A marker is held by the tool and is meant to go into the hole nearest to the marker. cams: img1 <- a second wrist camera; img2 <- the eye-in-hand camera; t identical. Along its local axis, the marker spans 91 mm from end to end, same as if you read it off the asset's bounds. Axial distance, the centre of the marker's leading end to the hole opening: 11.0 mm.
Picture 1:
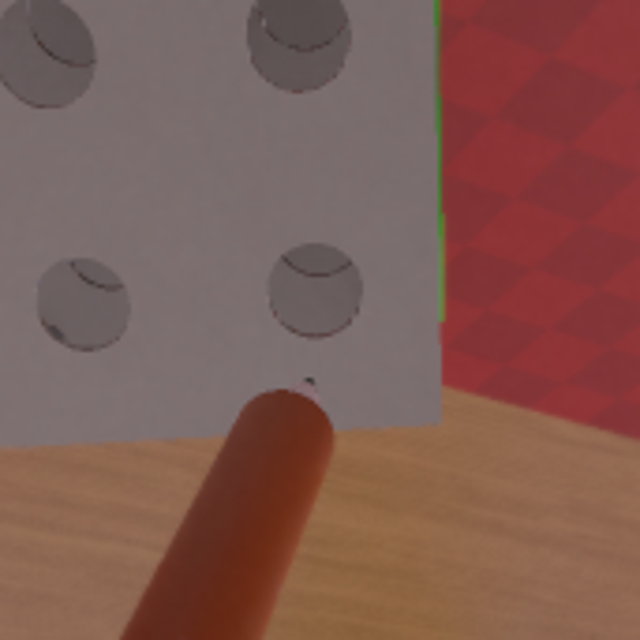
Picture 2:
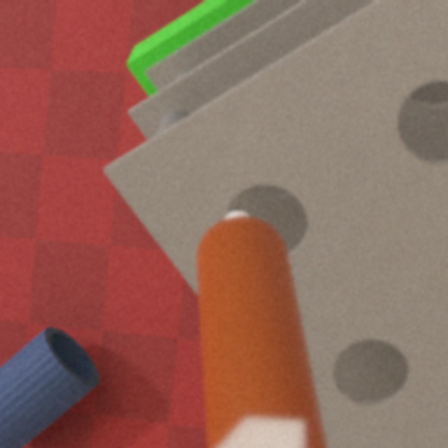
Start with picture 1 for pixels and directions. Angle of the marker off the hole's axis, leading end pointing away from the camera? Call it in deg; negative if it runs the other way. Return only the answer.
0
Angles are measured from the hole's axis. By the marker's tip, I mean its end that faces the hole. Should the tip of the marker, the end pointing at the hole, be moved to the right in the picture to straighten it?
No
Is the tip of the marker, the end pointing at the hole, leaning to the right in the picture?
Yes
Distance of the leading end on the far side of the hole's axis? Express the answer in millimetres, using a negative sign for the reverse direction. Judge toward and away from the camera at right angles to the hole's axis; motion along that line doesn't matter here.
7.2
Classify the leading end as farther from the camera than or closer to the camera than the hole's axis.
farther
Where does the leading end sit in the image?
[310, 382]
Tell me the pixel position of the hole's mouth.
[315, 291]
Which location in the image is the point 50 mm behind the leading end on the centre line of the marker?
[220, 579]
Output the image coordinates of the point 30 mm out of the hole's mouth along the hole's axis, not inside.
[309, 386]
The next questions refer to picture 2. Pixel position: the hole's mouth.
[266, 223]
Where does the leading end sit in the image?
[236, 211]
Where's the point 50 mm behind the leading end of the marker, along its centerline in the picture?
[258, 380]
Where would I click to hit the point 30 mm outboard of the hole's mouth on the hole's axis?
[250, 322]
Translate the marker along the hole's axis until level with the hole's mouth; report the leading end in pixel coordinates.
[243, 179]
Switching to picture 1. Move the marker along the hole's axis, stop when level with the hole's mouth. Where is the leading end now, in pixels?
[312, 348]
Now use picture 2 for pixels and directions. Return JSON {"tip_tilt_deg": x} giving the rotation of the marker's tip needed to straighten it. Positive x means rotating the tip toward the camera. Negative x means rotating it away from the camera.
{"tip_tilt_deg": 5}
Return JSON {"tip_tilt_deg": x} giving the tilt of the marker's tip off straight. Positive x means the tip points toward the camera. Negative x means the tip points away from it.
{"tip_tilt_deg": -5}
